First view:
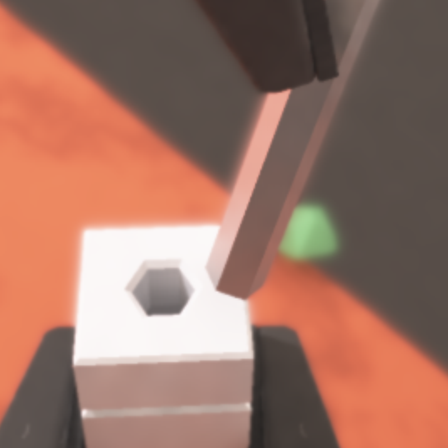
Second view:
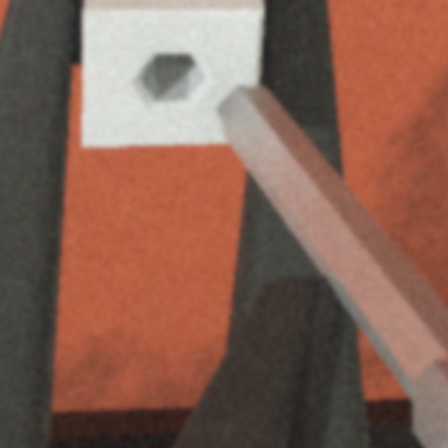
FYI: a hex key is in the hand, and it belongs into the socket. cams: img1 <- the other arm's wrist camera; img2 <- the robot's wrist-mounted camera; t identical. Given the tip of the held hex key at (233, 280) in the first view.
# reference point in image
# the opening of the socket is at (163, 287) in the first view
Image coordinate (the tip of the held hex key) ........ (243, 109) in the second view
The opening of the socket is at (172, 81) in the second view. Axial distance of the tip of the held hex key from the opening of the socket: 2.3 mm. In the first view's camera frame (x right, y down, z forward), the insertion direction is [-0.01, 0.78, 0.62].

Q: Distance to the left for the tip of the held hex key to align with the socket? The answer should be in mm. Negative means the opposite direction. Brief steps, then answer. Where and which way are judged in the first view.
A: Tip at (233, 280), socket at (163, 287)
Gap along the axis ≈ 2.3 mm
Pushed straight in, it lands at (232, 297)
Its miss has a component of 69.1 px to the right
Scale that way ≈ 11.97 px/mm
Offset = 69.1 / 11.97 = 5.8 mm
=> 5.8

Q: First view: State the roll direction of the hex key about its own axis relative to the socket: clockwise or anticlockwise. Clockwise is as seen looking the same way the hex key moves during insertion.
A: clockwise

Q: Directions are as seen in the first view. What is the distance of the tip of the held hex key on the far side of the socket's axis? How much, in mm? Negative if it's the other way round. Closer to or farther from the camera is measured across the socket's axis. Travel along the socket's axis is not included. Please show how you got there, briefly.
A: The first view: tip at (233, 280), socket at (163, 287)
The second view: tip at (243, 109), socket at (172, 81)
Let g be the gap along the axis, d the offset away from the first view's camera, and s the offset to the right in the first view
s ≈ 5.8 mm
In the first view it looks 0.2 mm out along the axis: 0.58 g + 0.81 d - 0.05 s = 0.2
In the second view it looks 2.3 mm out along the axis: 0.56 g - 0.83 d + 0.02 s = 2.3
Solving: g = 2.3 mm, d = -1.1 mm
=> -1.1

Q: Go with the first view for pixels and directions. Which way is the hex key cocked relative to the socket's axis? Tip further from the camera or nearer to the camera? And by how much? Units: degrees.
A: nearer, 10°
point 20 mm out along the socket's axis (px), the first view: (155, 115)
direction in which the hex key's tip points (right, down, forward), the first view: [-0.27, 0.85, 0.44]
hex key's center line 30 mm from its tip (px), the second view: (389, 300)
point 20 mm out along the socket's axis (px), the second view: (167, 245)
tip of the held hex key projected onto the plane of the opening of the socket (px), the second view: (242, 92)

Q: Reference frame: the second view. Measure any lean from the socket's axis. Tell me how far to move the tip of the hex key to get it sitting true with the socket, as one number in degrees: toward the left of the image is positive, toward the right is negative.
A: -16°

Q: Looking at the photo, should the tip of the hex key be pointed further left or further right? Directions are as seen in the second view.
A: It should be pointed further right.
